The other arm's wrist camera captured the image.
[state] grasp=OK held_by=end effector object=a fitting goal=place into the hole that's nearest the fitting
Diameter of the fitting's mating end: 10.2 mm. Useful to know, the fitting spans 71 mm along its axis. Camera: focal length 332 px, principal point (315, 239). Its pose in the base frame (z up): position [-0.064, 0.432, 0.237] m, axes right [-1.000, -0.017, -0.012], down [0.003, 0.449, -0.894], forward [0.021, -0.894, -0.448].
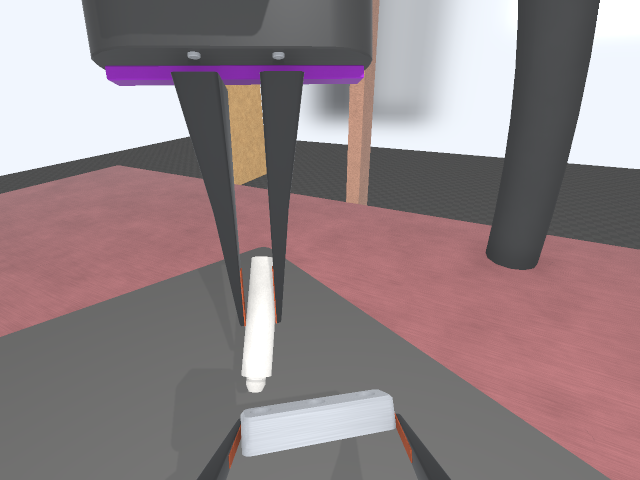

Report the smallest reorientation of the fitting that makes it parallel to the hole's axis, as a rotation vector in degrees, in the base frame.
[-1, 6, 5]

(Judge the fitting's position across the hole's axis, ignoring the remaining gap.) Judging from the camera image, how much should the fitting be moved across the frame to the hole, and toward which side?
2 mm toward the right

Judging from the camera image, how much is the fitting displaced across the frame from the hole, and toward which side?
2 mm toward the left

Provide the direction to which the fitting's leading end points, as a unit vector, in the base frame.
[0.04, 0.66, -0.75]

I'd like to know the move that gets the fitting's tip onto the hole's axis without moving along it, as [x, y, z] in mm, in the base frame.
[-3.4, 3.2, 3.1]

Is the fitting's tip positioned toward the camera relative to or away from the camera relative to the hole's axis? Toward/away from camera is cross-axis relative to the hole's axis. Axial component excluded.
away

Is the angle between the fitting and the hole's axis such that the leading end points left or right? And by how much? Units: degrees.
7 degrees left

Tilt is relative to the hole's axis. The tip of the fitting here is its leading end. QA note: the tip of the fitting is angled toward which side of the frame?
Left
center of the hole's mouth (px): (260, 410)
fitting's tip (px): (255, 391)
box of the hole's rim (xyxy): [250, 407, 271, 413]
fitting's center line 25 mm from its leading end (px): (259, 341)
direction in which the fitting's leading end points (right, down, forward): [-0.04, 0.97, -0.25]
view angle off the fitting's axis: 80 degrees
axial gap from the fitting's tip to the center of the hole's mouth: 9 mm
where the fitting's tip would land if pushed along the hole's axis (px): (255, 408)
